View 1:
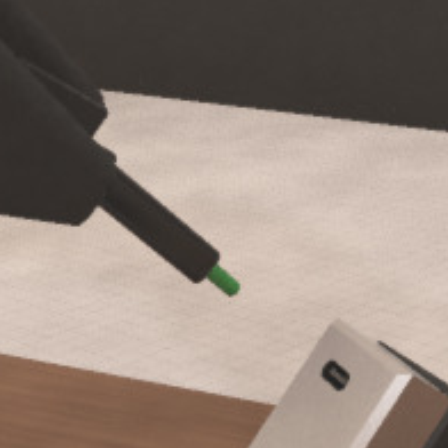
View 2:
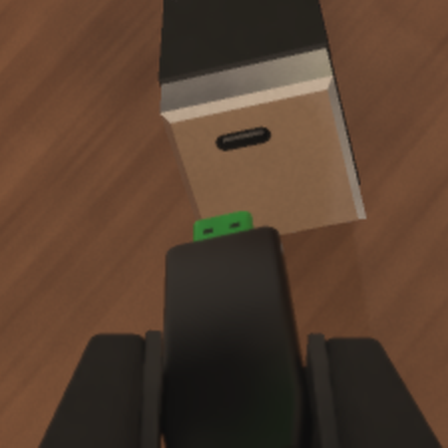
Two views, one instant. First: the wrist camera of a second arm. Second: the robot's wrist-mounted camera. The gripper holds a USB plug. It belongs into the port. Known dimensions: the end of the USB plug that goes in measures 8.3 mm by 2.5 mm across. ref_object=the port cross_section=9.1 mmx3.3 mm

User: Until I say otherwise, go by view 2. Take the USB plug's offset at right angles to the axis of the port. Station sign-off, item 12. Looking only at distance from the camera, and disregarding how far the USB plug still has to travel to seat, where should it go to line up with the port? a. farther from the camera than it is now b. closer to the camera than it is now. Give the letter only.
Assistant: a
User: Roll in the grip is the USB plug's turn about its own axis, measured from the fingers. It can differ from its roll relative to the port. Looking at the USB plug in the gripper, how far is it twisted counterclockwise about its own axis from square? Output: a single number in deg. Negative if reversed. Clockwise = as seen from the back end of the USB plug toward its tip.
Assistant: 15
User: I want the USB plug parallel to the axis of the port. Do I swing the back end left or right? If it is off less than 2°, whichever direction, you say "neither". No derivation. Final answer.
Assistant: neither
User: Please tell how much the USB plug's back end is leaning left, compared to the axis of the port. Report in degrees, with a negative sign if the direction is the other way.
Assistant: -1
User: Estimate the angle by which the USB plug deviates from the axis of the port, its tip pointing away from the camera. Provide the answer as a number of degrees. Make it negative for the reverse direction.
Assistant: 8
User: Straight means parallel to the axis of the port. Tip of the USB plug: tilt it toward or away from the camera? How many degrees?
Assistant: Toward, 8°
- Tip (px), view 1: (228, 284)
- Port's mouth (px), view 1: (335, 375)
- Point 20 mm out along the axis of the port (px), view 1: (234, 314)
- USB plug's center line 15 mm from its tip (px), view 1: (156, 224)
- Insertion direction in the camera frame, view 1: [0.73, 0.52, 0.45]
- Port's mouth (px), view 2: (243, 139)
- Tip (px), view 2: (222, 222)
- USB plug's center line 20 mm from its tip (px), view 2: (229, 319)
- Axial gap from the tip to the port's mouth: 21.9 mm
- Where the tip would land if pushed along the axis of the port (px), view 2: (218, 128)
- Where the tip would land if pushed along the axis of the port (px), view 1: (337, 352)
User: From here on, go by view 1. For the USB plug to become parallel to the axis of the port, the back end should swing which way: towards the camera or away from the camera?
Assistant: Away
